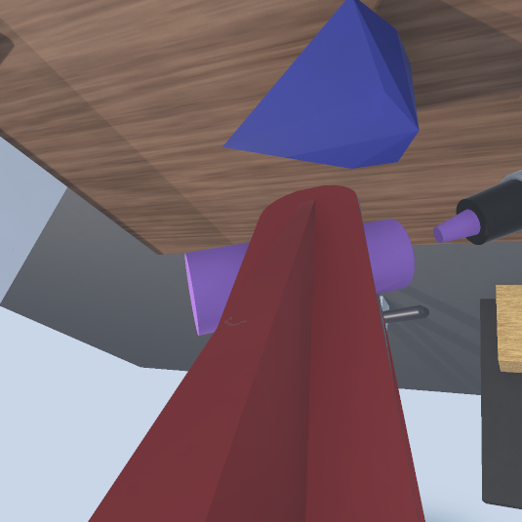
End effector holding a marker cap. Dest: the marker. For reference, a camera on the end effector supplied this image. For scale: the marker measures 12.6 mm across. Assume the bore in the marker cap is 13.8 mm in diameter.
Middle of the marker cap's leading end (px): (396, 253)
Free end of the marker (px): (437, 235)
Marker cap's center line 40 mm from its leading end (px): (224, 287)
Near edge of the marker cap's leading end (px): (413, 247)
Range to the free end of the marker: 10.6 cm
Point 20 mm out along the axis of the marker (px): (359, 265)
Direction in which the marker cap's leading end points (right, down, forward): [0.92, -0.15, 0.36]
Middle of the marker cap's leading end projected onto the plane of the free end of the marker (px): (425, 241)

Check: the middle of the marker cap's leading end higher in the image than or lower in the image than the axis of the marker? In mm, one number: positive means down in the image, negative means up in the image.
+0.4

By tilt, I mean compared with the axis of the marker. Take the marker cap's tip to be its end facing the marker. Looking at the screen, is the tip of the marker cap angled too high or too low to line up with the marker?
Too low

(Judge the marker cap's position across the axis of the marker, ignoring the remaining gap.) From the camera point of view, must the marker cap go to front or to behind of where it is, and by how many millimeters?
To front, 6.8 mm

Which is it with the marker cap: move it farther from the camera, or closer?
Move it closer to the camera, 6.8 mm.

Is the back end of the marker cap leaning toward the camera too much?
Yes

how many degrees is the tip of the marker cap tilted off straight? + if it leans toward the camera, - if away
-5°
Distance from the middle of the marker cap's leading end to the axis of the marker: 6.8 mm
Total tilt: 10°
